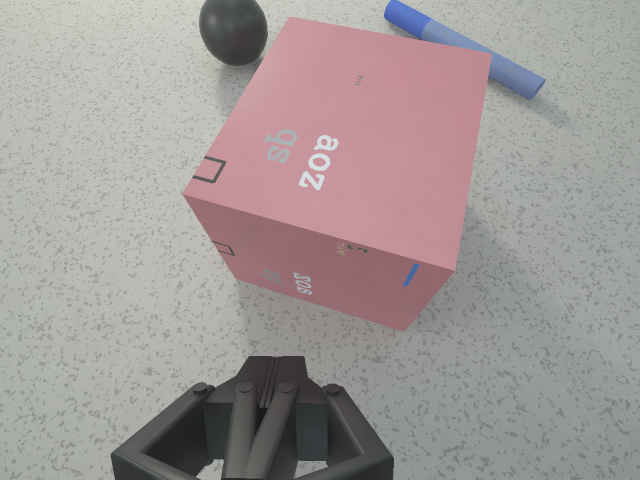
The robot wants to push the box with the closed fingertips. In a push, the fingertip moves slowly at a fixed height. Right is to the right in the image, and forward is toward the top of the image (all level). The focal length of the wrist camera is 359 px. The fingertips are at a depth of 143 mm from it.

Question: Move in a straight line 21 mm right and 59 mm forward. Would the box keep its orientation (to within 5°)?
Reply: Yes.

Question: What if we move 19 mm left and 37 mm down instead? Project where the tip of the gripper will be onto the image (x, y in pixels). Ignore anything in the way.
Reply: [248, 389]

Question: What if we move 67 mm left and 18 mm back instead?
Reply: [97, 432]

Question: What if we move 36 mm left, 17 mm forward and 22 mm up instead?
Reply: [174, 325]

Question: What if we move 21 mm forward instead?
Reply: [280, 327]

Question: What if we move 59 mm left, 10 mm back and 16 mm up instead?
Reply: [100, 407]
